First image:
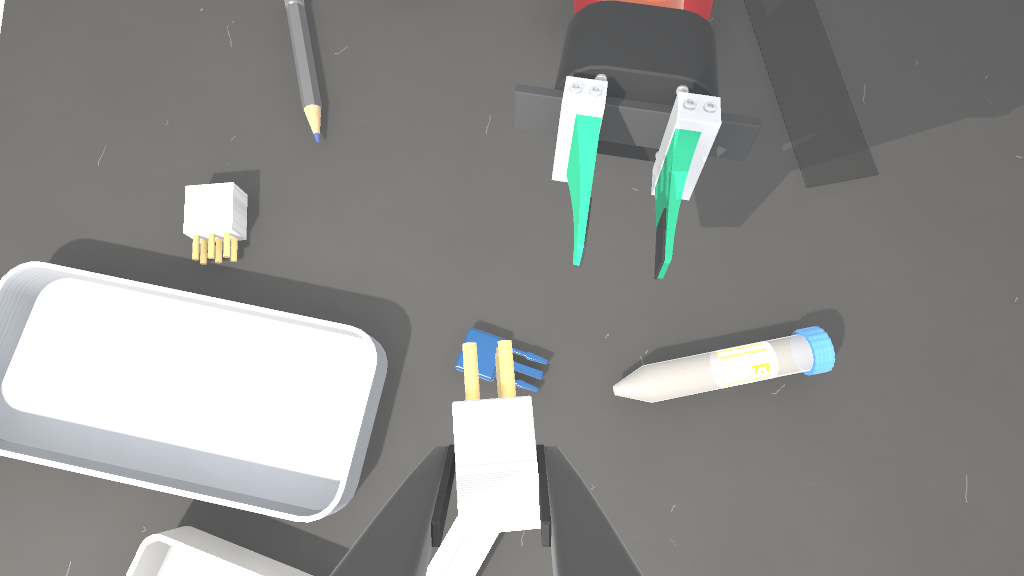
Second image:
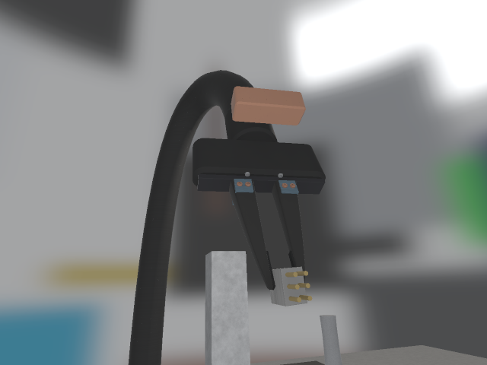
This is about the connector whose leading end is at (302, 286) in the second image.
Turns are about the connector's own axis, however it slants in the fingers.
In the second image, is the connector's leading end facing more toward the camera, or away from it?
toward
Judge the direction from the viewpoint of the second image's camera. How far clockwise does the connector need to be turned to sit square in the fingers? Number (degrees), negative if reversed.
+4
